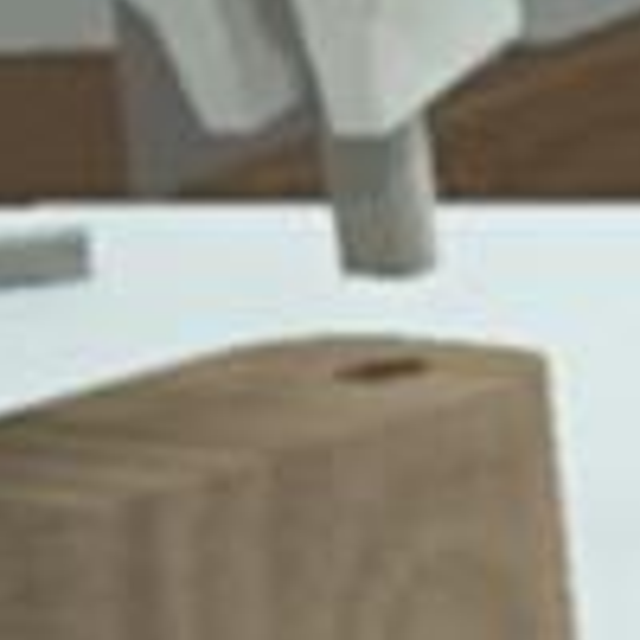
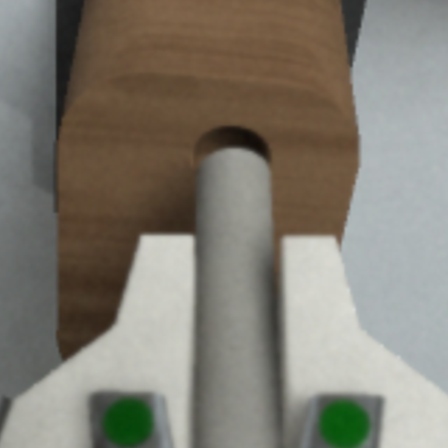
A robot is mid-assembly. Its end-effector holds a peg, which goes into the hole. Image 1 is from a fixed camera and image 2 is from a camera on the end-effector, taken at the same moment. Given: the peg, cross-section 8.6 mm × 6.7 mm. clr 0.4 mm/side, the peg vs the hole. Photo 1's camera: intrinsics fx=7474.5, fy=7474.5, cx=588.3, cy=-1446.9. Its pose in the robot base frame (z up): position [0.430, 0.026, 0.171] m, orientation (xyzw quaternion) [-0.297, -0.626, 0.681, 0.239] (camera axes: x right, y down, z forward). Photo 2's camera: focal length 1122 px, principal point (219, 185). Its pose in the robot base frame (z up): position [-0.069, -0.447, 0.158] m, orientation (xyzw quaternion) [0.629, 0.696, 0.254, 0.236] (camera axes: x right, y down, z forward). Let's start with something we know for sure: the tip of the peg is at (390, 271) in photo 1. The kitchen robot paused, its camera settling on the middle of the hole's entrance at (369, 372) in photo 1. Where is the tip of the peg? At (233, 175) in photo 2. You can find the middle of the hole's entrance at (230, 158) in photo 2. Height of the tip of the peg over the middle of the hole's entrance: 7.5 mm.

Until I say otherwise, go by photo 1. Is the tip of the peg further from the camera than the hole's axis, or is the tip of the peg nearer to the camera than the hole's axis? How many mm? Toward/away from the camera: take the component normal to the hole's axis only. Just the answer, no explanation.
Further, 2 mm

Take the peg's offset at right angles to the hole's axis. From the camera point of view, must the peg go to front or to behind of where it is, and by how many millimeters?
To front, 2 mm
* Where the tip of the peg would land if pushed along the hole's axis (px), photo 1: (400, 362)

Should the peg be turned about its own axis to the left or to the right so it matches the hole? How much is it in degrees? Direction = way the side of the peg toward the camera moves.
Left, 5.9°

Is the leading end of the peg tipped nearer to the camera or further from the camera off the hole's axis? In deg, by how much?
Further, 3.6°
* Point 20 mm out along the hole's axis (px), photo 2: (230, 272)
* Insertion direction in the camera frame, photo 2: [0.01, -0.65, 0.76]
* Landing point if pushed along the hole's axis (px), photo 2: (233, 135)
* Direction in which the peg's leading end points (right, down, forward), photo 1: [0.14, 0.99, 0.02]
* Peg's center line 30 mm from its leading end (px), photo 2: (237, 388)
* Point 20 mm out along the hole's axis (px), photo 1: (344, 128)

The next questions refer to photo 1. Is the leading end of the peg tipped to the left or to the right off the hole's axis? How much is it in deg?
Right, 2.2°
